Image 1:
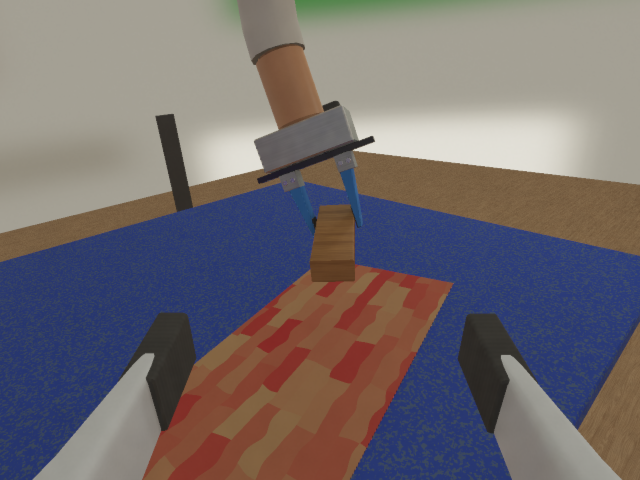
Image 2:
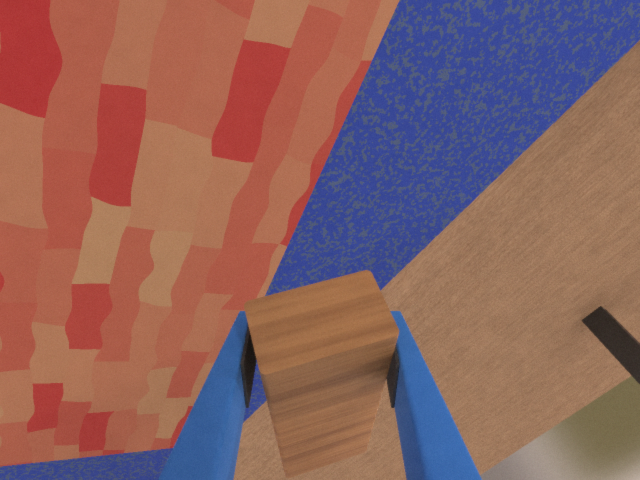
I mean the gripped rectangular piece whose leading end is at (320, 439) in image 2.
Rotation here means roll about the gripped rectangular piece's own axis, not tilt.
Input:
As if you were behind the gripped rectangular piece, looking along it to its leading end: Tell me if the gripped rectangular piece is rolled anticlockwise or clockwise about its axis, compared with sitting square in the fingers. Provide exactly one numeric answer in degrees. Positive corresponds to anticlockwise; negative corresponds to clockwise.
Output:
+17

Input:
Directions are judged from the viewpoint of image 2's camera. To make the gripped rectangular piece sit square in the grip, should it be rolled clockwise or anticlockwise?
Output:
Clockwise

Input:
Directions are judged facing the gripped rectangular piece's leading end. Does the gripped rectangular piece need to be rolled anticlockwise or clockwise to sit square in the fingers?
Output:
Anticlockwise

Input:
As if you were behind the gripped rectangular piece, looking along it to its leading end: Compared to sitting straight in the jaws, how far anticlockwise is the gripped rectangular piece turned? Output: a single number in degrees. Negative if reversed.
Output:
+17
